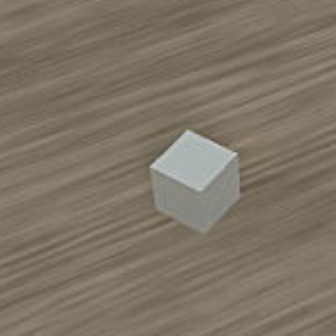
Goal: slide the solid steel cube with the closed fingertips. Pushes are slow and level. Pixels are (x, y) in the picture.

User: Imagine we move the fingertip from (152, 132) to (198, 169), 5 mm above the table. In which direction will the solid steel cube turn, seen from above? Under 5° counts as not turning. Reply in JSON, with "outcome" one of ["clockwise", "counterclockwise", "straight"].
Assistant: {"outcome": "clockwise"}
